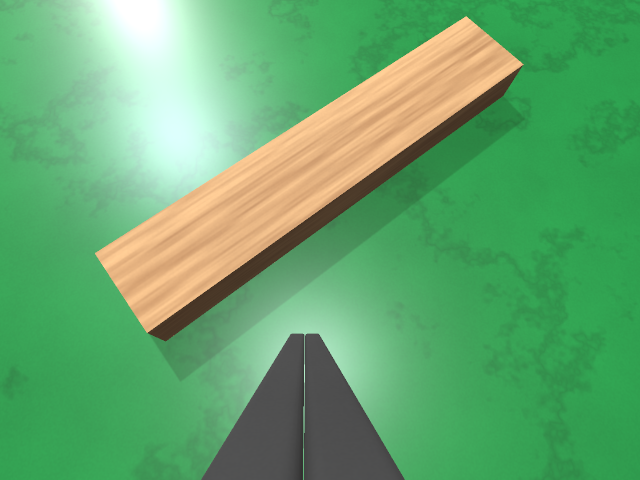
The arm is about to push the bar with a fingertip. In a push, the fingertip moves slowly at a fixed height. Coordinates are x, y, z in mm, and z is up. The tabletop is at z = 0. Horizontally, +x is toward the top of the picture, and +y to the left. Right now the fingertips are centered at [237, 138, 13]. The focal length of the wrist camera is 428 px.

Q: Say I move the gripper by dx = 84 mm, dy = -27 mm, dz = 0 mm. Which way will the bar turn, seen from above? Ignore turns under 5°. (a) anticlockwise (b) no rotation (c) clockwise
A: a
